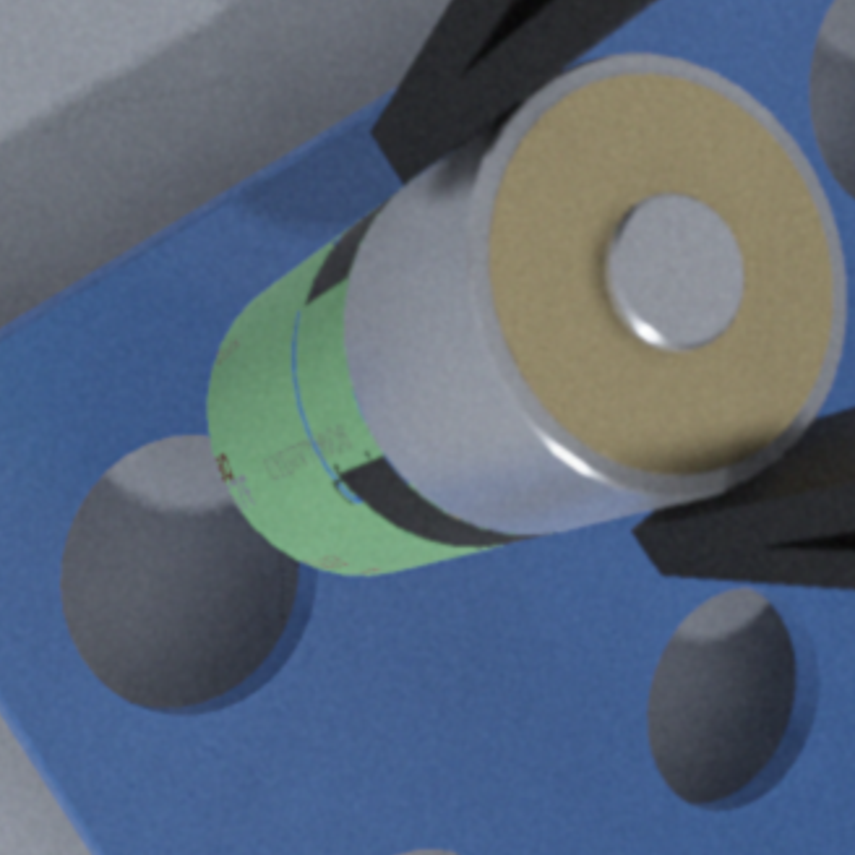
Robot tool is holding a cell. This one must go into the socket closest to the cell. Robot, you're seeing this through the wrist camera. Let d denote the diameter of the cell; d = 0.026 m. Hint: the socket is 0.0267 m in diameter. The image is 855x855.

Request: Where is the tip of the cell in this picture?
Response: [354, 422]
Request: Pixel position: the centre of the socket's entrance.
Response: [194, 577]
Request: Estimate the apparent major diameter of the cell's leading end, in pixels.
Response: 312
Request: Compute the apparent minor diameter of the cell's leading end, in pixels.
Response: 280
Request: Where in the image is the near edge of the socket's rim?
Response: [62, 555]
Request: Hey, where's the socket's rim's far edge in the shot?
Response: [315, 597]
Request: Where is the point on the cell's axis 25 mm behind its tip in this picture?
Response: [483, 362]
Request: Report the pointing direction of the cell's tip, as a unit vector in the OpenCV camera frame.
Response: [-0.40, 0.00, 0.92]
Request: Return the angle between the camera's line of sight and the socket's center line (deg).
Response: 26
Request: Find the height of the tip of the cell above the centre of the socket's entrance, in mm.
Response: 20.9
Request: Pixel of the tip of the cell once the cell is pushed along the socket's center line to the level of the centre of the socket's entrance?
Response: [243, 410]
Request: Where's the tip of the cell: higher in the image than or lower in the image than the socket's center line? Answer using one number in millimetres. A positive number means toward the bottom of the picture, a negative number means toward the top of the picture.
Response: -16.3
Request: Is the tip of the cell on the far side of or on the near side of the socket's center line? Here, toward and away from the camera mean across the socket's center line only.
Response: far side
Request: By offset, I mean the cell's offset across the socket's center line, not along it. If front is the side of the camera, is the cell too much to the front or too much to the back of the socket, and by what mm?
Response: Too much to the back, 1.9 mm.
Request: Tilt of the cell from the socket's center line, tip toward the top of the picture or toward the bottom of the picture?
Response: down
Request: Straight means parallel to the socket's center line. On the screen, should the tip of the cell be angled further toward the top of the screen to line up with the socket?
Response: Yes
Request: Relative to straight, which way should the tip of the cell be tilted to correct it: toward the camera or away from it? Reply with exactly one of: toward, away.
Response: toward
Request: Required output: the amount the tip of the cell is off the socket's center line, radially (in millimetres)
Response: 16.4
